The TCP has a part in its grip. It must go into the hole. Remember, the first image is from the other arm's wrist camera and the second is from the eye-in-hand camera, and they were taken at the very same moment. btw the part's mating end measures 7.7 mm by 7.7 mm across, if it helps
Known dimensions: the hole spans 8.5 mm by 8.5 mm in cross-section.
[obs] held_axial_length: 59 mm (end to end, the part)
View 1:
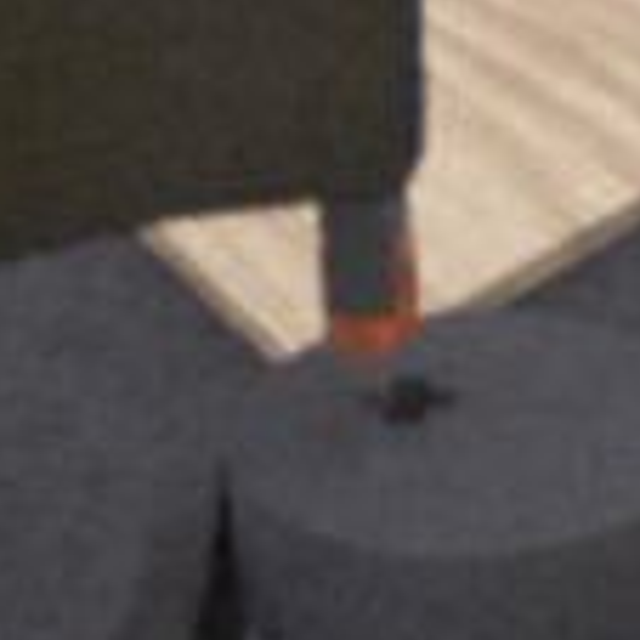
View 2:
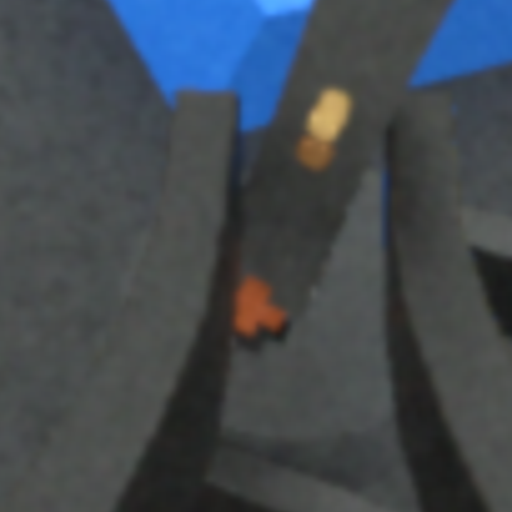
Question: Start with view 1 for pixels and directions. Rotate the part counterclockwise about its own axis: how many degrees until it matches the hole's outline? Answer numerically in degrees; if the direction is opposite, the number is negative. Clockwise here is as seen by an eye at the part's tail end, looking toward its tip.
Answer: 4

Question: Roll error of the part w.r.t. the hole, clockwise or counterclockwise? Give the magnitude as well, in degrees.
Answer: 4° clockwise

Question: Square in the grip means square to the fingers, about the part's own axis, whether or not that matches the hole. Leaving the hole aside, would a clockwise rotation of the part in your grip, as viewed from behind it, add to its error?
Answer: Yes

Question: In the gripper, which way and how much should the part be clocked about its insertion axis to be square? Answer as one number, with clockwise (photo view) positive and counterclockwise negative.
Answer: -19°

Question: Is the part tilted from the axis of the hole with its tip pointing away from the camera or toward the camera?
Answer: away

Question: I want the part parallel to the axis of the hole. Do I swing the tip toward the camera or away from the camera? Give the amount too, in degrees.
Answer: 12° toward

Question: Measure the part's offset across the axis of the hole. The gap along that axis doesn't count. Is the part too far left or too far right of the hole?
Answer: left

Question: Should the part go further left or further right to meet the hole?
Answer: right
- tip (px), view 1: [372, 331]
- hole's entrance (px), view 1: [406, 399]
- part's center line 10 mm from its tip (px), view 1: [366, 232]
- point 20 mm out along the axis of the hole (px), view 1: [396, 178]
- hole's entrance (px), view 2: [255, 322]
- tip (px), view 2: [251, 306]
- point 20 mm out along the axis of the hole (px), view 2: [262, 215]
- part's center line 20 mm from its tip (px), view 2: [294, 203]
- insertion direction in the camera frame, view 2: [-0.12, 0.68, 0.72]
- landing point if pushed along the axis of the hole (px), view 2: [249, 339]
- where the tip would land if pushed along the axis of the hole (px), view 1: [376, 400]
